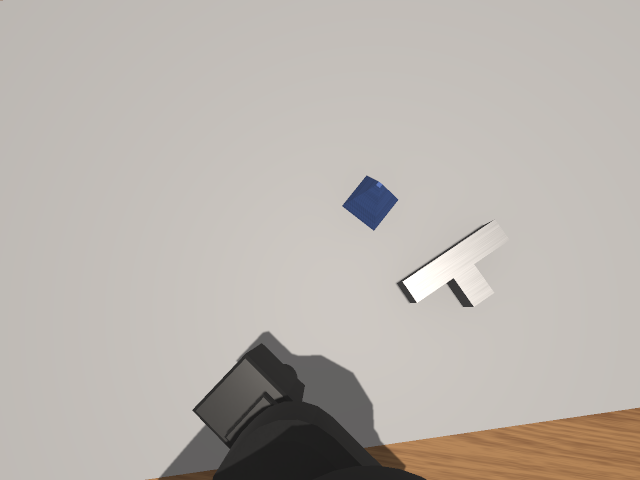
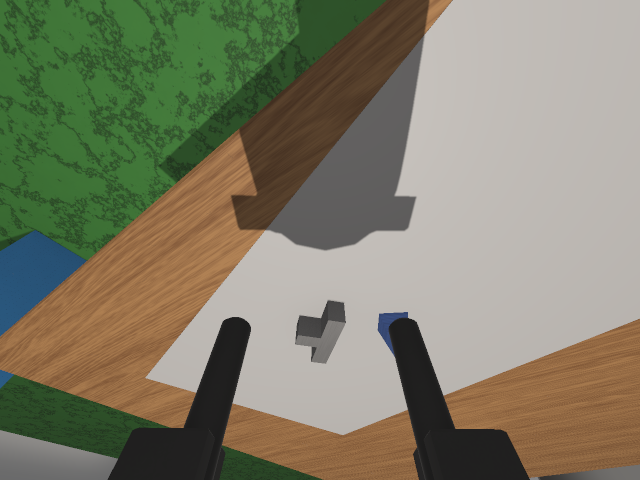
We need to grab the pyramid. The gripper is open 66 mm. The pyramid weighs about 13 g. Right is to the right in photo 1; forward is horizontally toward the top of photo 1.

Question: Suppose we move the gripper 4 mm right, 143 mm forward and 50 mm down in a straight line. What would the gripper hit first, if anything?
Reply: Nothing
